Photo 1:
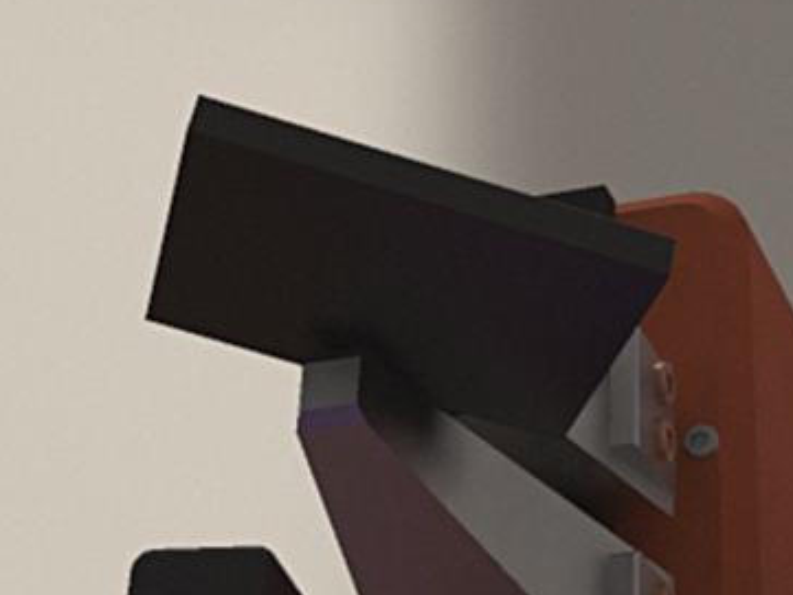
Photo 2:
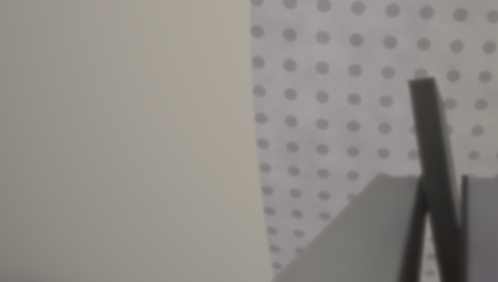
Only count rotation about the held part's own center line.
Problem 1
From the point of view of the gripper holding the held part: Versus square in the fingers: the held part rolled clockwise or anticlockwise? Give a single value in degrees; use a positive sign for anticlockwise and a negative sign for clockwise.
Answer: +9
